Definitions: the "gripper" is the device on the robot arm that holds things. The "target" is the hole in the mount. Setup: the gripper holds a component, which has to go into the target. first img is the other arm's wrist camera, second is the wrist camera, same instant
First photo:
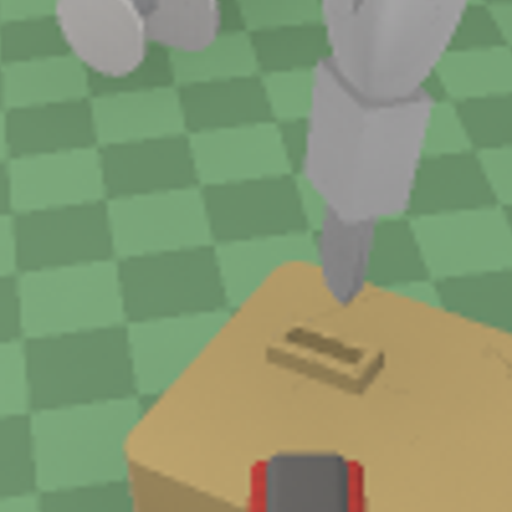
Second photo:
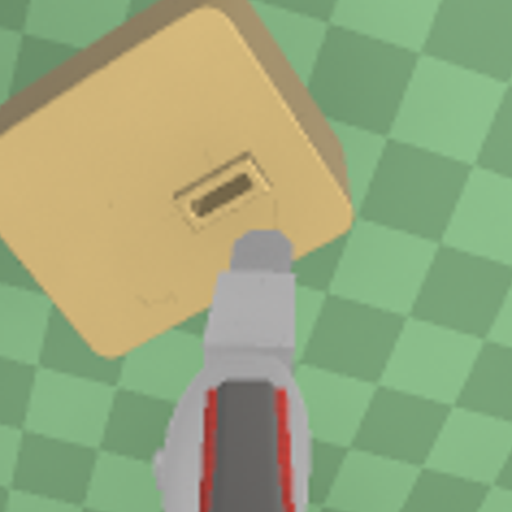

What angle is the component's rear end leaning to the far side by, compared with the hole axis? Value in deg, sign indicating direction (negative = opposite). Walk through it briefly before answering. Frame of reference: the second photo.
If it were straight, the component would be seen about 25° from end-on
It's seen about 33° from end-on
Its rear end leans 33 - 25 = 8° to the far side, so its tip points to the near side
So: 8
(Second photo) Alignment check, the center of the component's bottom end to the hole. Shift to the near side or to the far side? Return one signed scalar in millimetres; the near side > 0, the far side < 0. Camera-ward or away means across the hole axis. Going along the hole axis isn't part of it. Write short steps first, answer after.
The second photo: tip at [265, 231], hole at [221, 196]
The first photo: tip at [335, 294], hole at [324, 344]
Let g be the gap along the axis, d the offset away from the second photo's camera, and s the offset to the right in the second photo
s ≈ 7.7 mm
In the second photo it looks 5.0 mm out along the axis: 0.4 g + 0.91 d - 0.05 s = 5.0
In the first photo it looks 7.1 mm out along the axis: 0.73 g + 0.28 d + 0.62 s = 7.1
Solving: g = 1.1 mm, d = 5.4 mm
So: 5.4
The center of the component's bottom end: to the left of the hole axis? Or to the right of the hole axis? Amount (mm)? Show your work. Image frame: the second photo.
Tip at [265, 231], hole at [221, 196]
Gap along the axis ≈ 1.1 mm
Pushed straight in, it lands at [265, 228]
Its miss has a component of 46.0 px right
Scale that way ≈ 5.98 px/mm
Offset = 46.0 / 5.98 = 7.7 mm
So: 7.7 mm right
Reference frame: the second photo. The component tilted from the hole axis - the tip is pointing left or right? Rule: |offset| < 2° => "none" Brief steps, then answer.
Tip at [265, 231]
30 mm back along its center line: [251, 343]
If it were straight, that would be at [263, 320]
The difference has a component of 10.1 px left
At about 6.89 px/mm, that's 10.1 / 6.89 = 1.5 mm
Its rear end leans asin(1.5 / 30) = 3° that way, so its tip points right
So: Right
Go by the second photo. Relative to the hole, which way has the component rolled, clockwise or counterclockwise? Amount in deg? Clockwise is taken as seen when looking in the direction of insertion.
32° clockwise
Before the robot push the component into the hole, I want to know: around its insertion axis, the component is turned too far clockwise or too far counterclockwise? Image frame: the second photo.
Too far clockwise
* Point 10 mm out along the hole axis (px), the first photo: [323, 290]
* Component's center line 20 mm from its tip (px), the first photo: [356, 182]
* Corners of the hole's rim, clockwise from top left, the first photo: [295, 325], [365, 350], [354, 364], [284, 338]
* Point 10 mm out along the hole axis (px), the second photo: [218, 221]
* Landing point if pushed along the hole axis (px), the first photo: [335, 300]
